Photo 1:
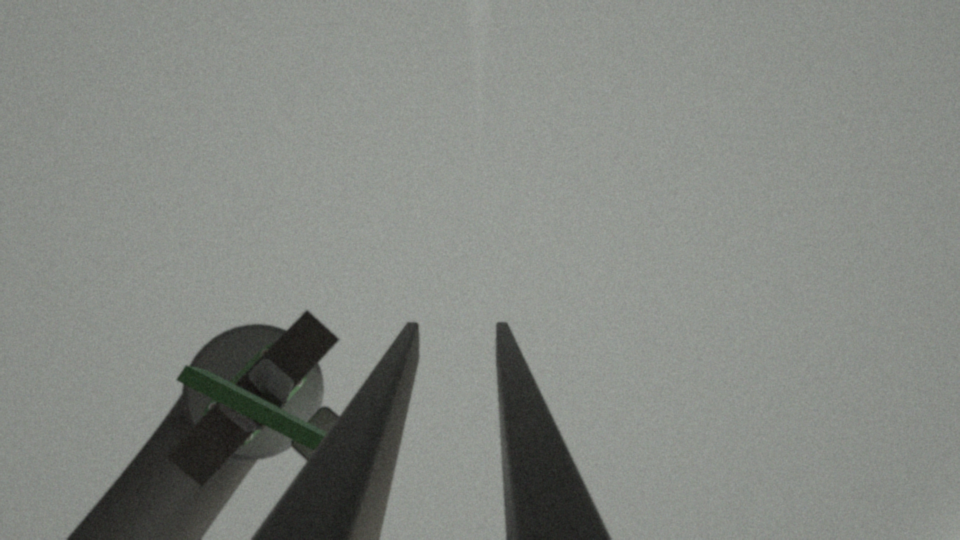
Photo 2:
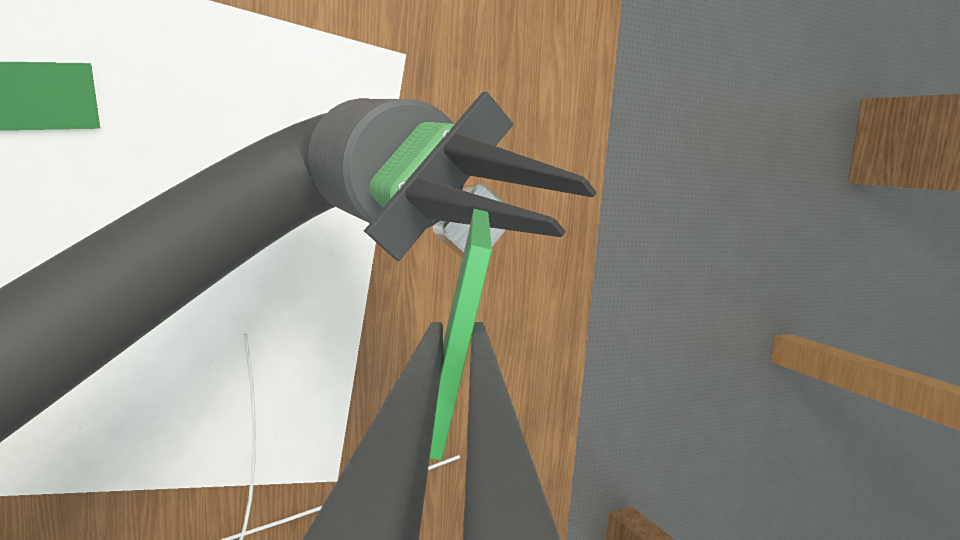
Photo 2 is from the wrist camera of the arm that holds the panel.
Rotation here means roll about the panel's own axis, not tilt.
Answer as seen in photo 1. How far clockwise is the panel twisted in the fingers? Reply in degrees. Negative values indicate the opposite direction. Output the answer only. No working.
-13
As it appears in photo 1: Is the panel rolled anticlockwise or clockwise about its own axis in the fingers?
anticlockwise
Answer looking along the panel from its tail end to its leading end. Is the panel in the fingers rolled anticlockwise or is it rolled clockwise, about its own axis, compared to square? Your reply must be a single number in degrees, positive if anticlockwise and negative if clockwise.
-13
